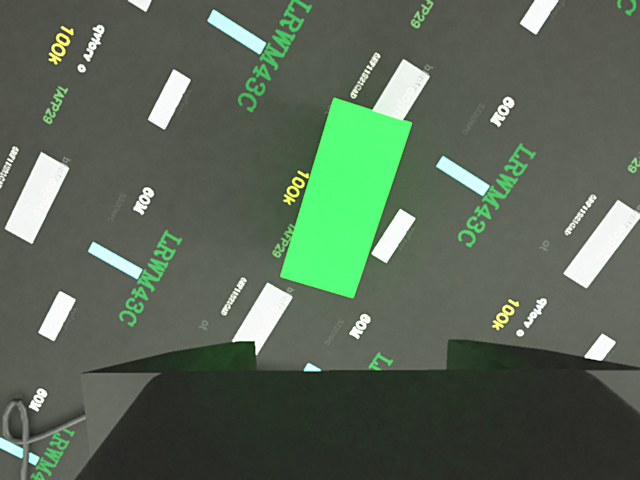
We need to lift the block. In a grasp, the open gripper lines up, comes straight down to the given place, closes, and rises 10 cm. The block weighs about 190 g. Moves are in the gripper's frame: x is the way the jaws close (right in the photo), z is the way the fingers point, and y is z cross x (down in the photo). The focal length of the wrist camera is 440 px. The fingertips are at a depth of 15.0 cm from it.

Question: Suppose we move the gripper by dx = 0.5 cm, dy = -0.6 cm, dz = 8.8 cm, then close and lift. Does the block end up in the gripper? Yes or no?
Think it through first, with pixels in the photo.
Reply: Open fingertips: (289, 273) and (411, 272)
Their height above the table: 5.1 cm
Way in: a finger hits the block at (281, 276).
Answer: No

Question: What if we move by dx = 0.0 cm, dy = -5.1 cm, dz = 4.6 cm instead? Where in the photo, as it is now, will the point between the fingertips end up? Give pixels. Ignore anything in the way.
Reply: (344, 196)

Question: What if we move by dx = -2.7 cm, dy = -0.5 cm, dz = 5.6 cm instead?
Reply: (286, 292)
